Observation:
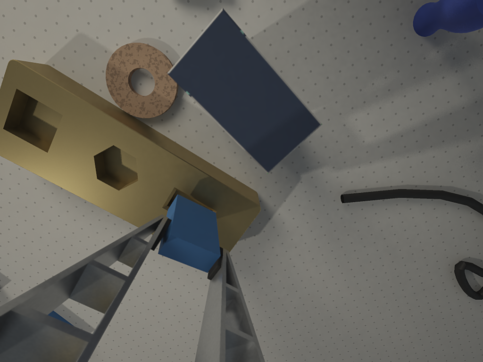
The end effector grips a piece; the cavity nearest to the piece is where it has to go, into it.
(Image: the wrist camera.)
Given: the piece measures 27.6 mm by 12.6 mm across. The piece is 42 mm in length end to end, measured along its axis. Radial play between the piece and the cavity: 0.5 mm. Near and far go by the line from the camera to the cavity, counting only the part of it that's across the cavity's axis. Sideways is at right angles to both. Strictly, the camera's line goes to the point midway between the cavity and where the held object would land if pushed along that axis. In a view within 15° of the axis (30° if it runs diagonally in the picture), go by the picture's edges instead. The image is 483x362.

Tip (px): x=192, y=211
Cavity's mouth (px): x=189, y=209
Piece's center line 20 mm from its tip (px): x=191, y=229
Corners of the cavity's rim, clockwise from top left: x=175, y=191, x=212, y=212, x=202, y=227, x=166, y=206
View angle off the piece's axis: 31°
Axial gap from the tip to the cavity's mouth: 7.7 mm
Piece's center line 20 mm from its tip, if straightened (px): x=186, y=227
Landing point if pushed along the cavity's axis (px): x=194, y=206
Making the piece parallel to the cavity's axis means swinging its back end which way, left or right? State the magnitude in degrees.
Left, 9°
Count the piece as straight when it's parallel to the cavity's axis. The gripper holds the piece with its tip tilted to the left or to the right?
The tip is tilted to the left.
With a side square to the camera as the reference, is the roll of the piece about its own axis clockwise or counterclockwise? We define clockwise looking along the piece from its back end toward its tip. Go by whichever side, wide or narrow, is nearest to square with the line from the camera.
Clockwise
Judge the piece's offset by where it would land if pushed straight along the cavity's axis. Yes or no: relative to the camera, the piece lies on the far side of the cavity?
No
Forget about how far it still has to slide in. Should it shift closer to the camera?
No
